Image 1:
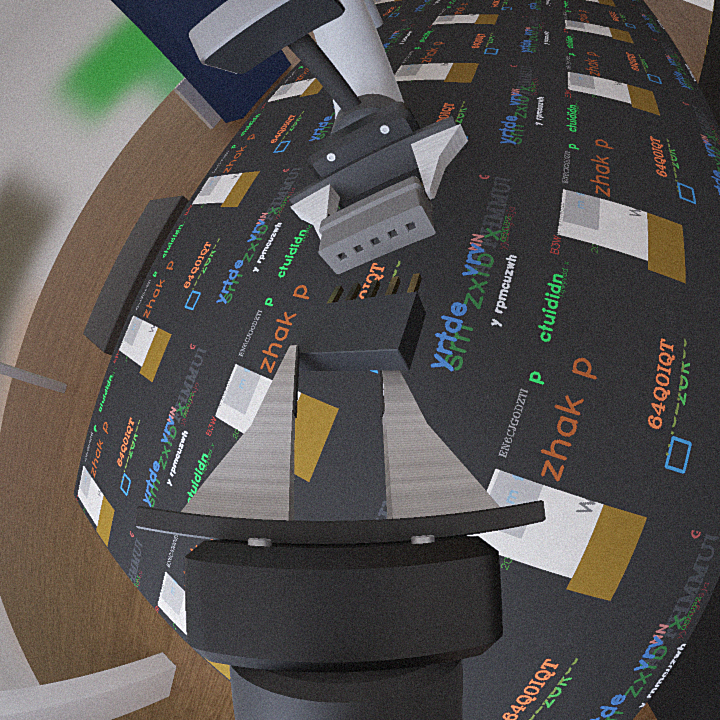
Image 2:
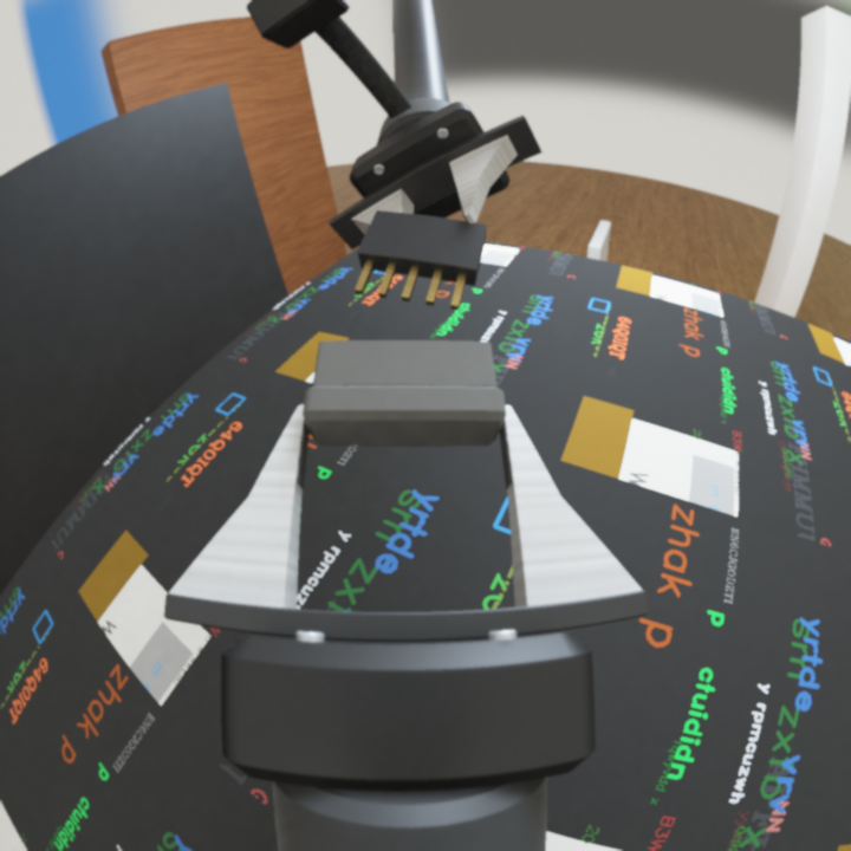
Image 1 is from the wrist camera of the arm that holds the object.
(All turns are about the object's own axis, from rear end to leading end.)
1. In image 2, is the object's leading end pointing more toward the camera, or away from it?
Toward
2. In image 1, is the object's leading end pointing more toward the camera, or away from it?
Away
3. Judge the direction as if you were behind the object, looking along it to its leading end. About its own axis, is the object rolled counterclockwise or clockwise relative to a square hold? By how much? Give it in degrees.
30° counterclockwise
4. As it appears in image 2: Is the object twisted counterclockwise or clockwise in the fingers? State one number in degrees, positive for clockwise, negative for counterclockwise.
30
